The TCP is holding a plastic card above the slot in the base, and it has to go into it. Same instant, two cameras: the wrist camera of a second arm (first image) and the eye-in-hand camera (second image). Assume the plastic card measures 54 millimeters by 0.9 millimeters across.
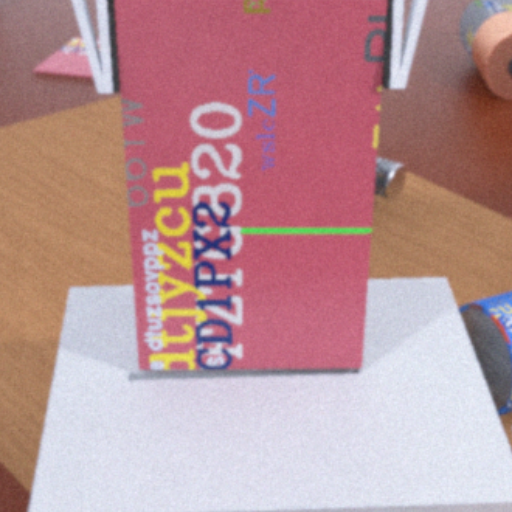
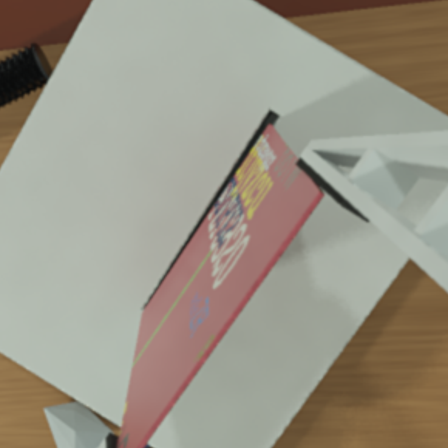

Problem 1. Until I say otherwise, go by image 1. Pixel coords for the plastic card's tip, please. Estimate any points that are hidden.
(250, 368)
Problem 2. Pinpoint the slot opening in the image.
(243, 372)
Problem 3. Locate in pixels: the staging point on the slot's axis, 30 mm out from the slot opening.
(242, 263)
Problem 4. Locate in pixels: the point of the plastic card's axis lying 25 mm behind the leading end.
(250, 275)
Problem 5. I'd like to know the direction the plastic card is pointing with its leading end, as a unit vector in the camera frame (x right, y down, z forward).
[-0.01, 0.84, 0.54]
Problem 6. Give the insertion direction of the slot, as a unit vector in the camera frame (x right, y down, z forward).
[0.00, 0.80, 0.60]
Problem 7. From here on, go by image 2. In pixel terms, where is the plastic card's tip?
(204, 222)
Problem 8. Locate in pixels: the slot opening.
(209, 216)
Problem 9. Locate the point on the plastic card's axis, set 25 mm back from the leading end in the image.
(206, 248)
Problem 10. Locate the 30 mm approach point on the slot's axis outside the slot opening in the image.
(204, 240)
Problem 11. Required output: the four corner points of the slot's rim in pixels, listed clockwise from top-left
(269, 109), (280, 115), (152, 314), (142, 308)
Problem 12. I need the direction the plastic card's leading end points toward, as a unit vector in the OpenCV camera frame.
[0.14, -0.27, 0.95]
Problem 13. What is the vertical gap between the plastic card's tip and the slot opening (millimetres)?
1 mm
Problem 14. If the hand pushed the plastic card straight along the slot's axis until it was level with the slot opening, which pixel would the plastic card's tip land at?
(205, 221)
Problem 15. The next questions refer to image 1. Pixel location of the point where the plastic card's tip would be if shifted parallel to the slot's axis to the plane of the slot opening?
(250, 372)
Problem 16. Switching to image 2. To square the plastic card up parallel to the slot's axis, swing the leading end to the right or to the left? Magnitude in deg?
right, 3°
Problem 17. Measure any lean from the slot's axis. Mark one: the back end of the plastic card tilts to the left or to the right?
right
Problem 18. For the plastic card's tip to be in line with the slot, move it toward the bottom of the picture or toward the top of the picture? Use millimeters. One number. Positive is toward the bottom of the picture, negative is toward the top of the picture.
-1
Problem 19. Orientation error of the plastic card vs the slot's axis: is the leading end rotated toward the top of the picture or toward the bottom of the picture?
up
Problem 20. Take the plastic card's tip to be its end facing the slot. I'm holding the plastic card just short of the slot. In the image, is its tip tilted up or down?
Up
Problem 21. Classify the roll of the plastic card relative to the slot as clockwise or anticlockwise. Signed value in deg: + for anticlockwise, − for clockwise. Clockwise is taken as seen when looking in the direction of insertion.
-1
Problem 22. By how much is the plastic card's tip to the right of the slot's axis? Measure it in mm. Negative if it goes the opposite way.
-1
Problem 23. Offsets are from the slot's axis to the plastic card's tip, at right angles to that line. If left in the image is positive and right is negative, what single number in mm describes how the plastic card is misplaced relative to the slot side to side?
+1 mm
